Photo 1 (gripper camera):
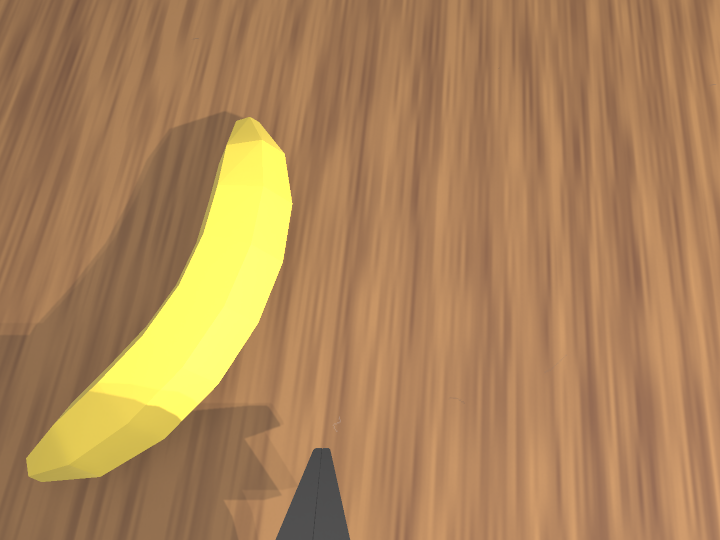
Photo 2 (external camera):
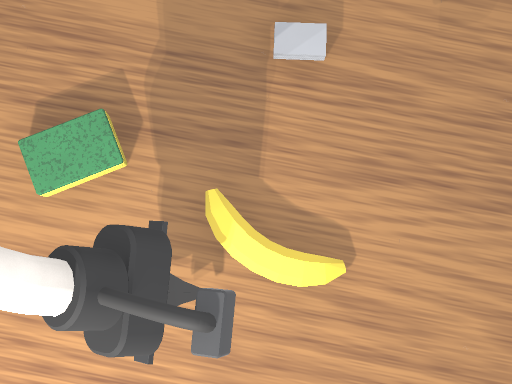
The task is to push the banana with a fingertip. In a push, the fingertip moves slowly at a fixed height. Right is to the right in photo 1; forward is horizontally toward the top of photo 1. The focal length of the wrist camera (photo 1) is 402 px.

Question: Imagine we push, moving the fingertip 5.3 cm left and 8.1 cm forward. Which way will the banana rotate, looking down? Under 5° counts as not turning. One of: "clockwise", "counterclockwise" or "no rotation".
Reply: counterclockwise
